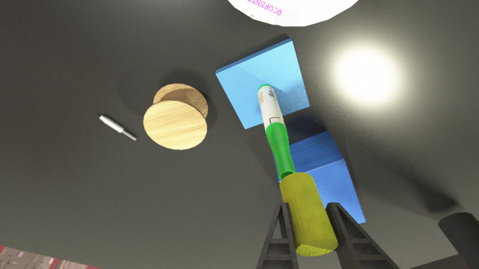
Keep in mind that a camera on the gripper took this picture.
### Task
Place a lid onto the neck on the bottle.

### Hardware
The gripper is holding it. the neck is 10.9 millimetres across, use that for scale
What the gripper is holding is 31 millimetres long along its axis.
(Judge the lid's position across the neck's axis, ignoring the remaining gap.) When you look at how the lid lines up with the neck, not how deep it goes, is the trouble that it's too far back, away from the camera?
No
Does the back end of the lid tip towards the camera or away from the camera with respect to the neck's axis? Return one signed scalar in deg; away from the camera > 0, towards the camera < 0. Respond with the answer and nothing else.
2
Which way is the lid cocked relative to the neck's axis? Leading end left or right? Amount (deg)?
Left, 1 degree
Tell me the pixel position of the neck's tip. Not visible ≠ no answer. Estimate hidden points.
(287, 176)
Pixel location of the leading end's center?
(296, 182)
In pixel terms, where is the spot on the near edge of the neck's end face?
(286, 170)
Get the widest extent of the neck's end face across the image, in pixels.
18 px
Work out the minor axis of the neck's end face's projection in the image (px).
11 px
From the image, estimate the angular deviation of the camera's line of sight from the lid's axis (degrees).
56 degrees
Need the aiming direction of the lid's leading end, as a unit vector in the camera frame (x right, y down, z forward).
[-0.06, -0.67, 0.74]
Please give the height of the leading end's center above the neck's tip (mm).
21 mm
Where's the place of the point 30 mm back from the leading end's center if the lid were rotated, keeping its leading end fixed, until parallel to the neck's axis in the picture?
(314, 245)
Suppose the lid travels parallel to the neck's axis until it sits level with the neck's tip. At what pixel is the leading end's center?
(287, 151)
